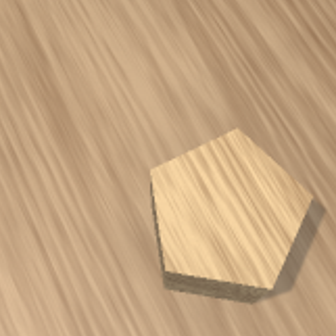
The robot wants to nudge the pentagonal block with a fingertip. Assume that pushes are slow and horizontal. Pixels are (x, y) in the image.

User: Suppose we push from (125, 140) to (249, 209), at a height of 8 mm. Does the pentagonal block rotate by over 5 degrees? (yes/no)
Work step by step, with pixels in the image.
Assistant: In the image, it goes mostly right.
The center of mass is at (221, 223). Projected to the push's height, it's at (218, 230).
The push's line passes above the center of mass.
Pushing right, above the center of mass, turns it clockwise.
Answer: yes
